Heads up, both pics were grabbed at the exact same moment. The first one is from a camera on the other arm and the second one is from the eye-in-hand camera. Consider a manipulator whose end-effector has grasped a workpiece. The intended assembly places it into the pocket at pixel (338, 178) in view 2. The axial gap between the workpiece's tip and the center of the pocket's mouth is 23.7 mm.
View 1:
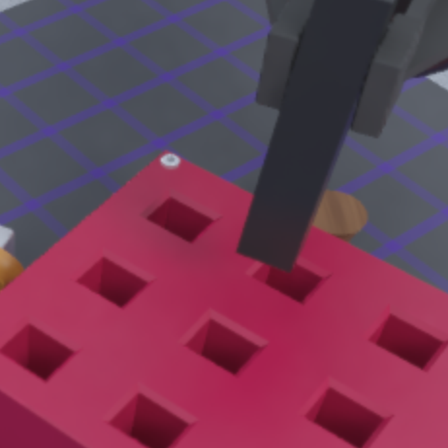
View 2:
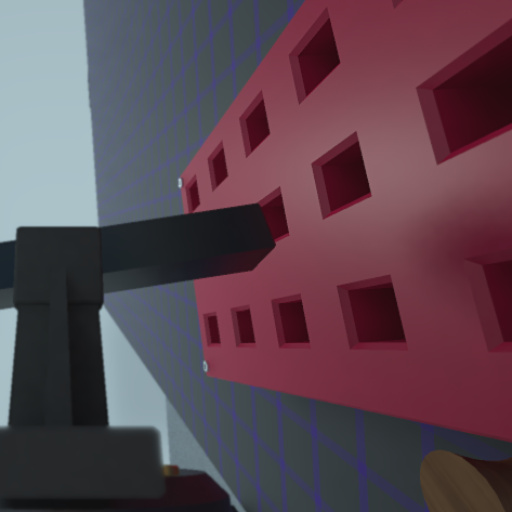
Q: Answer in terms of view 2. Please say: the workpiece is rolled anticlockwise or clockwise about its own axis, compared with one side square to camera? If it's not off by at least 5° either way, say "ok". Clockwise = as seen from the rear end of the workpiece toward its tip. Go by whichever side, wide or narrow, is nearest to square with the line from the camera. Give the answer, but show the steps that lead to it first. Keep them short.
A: Across its tip, its midline runs from [251, 219] to [265, 255]
Square to the camera, that would run from [254, 217] to [261, 257]
So it's rolled about 22° anticlockwise
Answer: anticlockwise

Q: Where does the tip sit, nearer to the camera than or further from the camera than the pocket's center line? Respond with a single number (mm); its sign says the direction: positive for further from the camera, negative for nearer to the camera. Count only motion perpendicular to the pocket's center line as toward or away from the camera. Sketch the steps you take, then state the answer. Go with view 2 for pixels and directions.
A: View 2: tip at [258, 237], pocket at [338, 178]
View 1: tip at [268, 252], pocket at [223, 342]
Let g be the gap along the axis, d the offset away from view 2's camera, and s the offset downward in view 2
s ≈ 13.9 mm
In view 2 it looks 17.3 mm out along the axis: 0.84 g + 0.54 d - 0.03 s = 17.3
In view 1 it looks 25.9 mm out along the axis: 0.68 g - 0.44 d + 0.59 s = 25.9
Solving: g = 23.6 mm, d = -3.8 mm
Answer: -3.8

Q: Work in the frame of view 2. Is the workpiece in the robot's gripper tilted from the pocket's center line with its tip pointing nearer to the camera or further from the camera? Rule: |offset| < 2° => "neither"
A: neither

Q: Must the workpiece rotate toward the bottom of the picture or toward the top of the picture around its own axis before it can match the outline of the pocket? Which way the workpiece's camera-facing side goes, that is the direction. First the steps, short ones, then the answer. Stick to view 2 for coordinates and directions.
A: Across its tip, its midline runs from [251, 219] to [265, 255]
Matched to the pocket, that would run from [253, 218] to [263, 257]
So it's rolled about 12° toward the top of the picture
Answer: down

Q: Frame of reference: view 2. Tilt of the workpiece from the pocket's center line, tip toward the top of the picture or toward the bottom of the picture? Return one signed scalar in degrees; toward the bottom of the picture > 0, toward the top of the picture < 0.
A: -5

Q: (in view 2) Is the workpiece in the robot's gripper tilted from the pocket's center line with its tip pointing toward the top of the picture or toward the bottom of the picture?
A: up
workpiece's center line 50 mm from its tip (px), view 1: [328, 81]
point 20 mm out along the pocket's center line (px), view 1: [237, 291]
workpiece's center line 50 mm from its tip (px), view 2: [65, 267]
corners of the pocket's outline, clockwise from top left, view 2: [315, 166], [353, 139], [365, 192], [325, 212]
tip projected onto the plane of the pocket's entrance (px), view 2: [350, 231]
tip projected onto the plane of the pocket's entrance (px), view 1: [250, 313]
